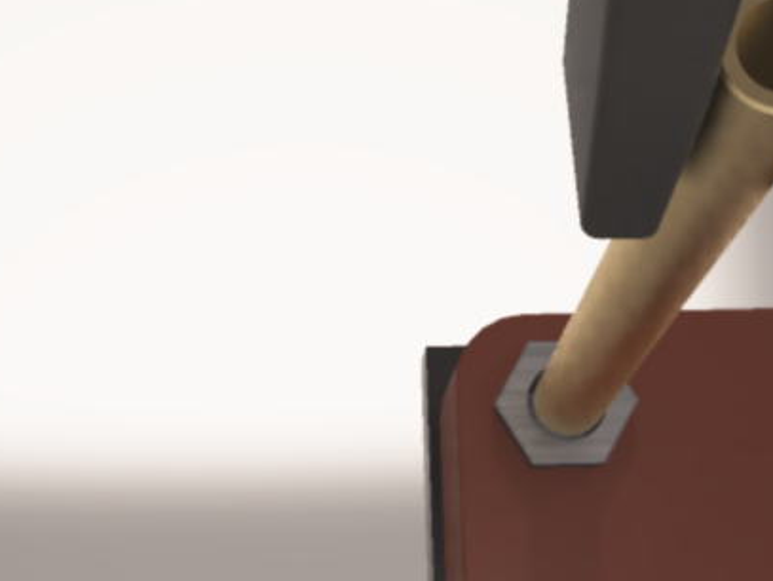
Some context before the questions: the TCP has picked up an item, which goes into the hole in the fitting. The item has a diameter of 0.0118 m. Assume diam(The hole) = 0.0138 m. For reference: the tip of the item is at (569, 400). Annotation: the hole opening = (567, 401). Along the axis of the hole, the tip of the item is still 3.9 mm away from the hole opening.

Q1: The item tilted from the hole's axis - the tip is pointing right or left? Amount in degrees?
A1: 2° right

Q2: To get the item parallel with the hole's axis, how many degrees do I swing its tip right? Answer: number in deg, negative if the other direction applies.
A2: -2

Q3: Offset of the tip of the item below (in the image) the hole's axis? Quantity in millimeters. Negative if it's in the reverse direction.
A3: 0.9

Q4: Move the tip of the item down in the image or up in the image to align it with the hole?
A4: Up

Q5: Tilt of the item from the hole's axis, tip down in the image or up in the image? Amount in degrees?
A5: 0°

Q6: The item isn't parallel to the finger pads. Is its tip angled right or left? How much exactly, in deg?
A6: 2° right

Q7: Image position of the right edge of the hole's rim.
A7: (607, 401)

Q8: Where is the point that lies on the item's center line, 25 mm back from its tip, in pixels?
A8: (595, 358)

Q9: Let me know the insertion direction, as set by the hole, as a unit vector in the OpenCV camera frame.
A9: [0.00, 0.10, 0.99]

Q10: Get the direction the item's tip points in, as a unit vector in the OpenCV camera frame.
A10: [0.04, 0.10, 0.99]

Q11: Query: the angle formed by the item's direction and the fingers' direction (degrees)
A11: 13

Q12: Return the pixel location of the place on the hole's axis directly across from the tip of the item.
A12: (571, 395)

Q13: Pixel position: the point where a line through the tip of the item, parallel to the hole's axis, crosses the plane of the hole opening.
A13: (564, 406)
